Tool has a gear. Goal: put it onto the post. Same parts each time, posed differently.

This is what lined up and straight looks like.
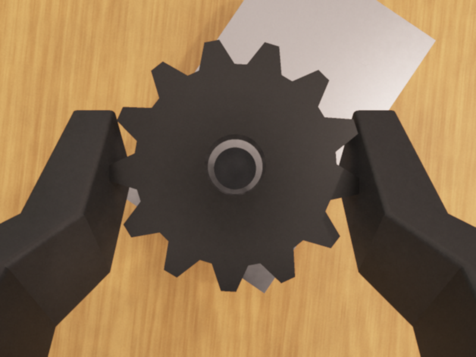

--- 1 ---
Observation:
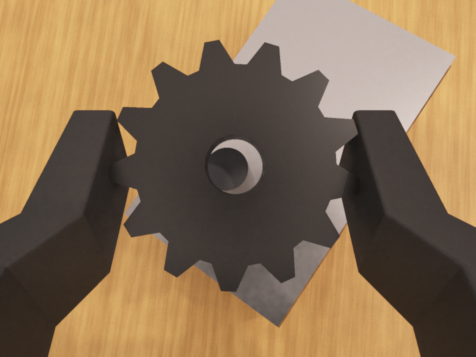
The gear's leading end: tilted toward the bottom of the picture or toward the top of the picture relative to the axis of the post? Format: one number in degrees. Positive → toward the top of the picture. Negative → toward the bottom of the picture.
+9.4
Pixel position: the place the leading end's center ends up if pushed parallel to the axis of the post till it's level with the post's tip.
(238, 172)
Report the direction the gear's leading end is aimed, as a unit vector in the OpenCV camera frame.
[0.00, 0.01, 1.00]

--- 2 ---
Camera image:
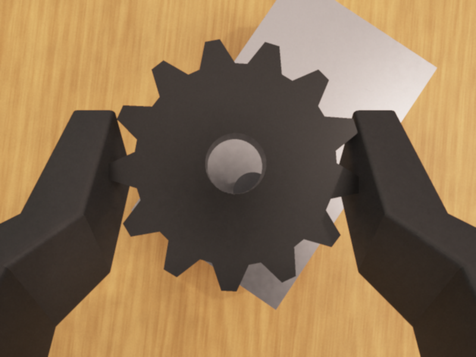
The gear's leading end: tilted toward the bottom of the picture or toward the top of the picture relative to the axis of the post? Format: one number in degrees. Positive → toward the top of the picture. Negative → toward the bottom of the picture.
+0.8
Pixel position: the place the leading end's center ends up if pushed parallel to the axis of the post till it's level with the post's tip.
(234, 171)
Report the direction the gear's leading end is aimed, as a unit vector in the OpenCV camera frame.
[-0.02, 0.03, 1.00]

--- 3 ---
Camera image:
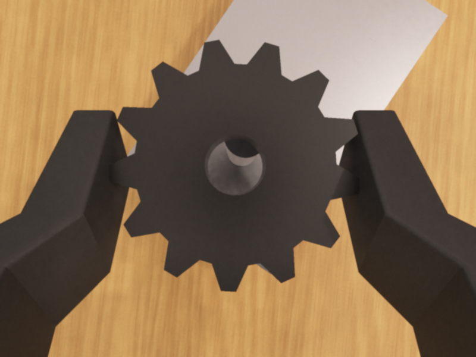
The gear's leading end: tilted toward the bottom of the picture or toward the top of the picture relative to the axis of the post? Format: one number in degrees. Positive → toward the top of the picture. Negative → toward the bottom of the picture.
0.0
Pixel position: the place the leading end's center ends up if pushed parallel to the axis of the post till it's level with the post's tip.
(235, 167)
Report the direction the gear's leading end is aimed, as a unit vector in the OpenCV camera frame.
[0.00, 0.01, 1.00]

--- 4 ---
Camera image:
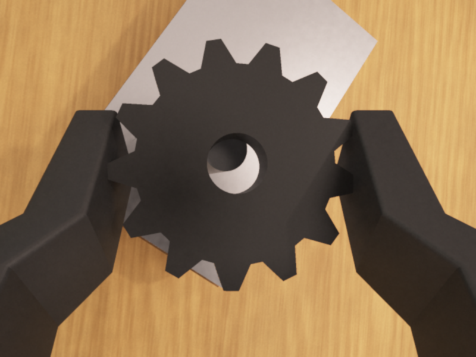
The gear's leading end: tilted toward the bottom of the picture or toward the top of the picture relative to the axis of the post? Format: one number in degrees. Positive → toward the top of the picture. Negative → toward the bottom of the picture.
-0.7
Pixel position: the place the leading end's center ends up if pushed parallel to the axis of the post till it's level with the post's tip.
(227, 167)
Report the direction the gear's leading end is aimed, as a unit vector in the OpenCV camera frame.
[-0.12, 0.04, 0.99]

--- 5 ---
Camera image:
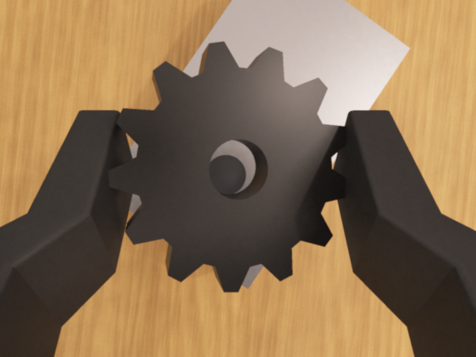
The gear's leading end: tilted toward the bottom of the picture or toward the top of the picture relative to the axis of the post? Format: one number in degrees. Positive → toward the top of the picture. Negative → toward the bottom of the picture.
+3.4
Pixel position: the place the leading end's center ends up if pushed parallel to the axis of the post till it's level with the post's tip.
(225, 167)
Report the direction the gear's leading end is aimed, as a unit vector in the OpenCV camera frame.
[-0.21, -0.07, 0.97]
